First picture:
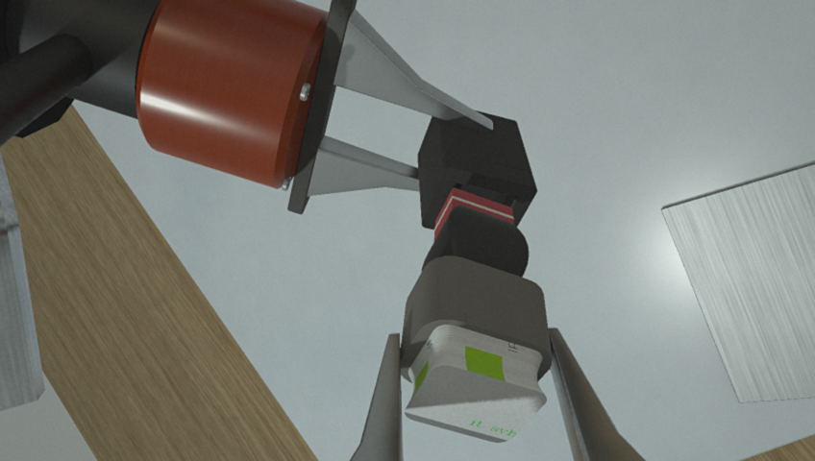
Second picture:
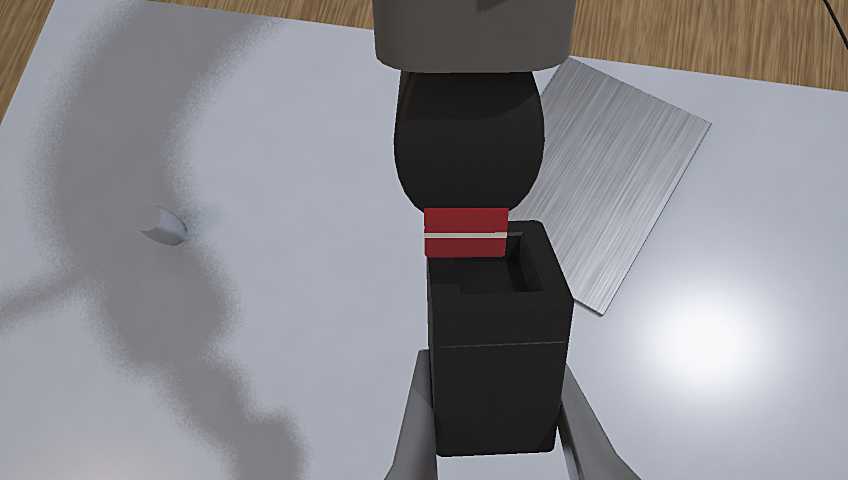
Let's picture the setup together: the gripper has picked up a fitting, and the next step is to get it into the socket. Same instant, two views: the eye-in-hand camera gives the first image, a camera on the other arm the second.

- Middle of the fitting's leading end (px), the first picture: (473, 213)
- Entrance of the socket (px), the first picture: (478, 208)
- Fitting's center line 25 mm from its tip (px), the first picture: (473, 276)
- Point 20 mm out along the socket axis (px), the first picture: (486, 254)
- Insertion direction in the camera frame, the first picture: [-0.02, -0.68, 0.74]
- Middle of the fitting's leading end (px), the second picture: (462, 225)
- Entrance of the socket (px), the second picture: (492, 260)
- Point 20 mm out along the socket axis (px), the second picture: (497, 164)
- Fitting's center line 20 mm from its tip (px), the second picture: (465, 119)
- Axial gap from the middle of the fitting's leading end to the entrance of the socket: 11.1 mm
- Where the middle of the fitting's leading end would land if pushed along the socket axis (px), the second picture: (461, 278)
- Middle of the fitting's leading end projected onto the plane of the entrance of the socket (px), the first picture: (469, 188)
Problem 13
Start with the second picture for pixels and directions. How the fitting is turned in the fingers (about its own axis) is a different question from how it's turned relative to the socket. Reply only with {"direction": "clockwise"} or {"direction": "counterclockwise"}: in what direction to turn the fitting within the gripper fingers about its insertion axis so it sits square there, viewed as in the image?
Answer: {"direction": "counterclockwise"}
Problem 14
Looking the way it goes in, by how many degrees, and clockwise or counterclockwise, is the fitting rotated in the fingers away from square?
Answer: It's rotated 21° clockwise away from square.
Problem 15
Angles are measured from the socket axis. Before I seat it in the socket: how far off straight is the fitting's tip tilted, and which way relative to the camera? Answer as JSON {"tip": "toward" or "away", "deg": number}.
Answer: {"tip": "away", "deg": 6}
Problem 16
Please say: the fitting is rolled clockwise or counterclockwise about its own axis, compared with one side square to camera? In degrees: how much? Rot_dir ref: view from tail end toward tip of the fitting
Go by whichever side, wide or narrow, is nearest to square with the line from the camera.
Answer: 3° counterclockwise
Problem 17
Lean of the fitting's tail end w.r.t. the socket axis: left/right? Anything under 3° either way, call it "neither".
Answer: neither
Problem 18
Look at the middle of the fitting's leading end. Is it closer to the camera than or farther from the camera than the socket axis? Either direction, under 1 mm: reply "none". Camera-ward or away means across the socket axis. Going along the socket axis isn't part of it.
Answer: Closer
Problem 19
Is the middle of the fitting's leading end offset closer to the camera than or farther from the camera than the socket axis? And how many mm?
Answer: 6.2 mm closer
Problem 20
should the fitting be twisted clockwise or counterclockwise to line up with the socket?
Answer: counterclockwise
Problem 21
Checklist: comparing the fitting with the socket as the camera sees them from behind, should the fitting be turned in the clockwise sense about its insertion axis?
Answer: No
